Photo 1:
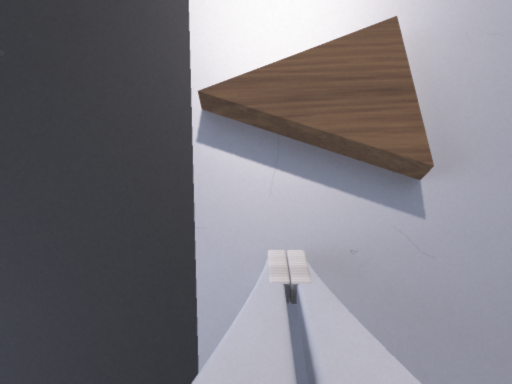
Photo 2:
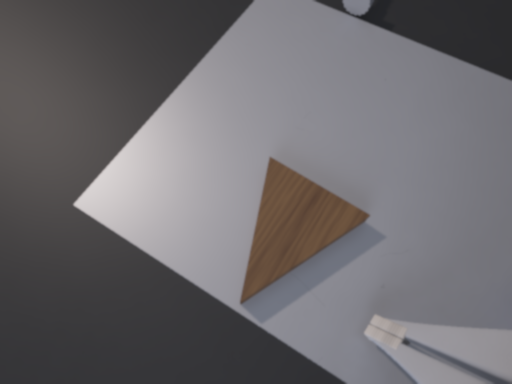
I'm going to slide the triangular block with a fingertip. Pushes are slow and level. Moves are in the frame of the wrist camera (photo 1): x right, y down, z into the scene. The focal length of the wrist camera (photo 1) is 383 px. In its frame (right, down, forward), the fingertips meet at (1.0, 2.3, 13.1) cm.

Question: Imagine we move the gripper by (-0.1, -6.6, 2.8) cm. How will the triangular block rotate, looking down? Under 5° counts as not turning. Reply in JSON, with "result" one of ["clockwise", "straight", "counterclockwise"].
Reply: {"result": "clockwise"}

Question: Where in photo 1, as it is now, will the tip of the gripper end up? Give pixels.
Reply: (278, 88)

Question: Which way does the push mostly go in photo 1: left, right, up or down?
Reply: up

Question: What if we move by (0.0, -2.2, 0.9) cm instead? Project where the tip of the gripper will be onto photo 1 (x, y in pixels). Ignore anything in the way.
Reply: (283, 194)
